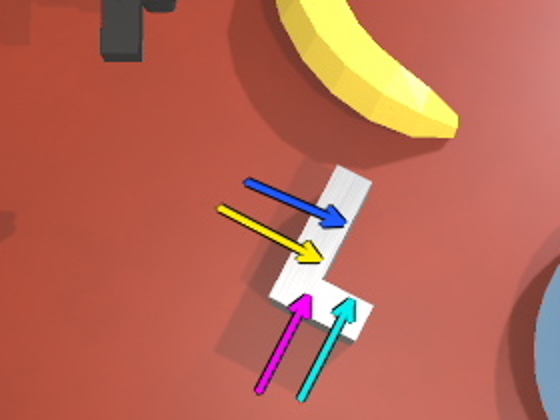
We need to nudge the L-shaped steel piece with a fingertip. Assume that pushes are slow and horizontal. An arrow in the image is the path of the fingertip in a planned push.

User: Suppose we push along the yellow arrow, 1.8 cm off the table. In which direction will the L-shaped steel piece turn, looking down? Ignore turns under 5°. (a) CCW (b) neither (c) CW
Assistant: b
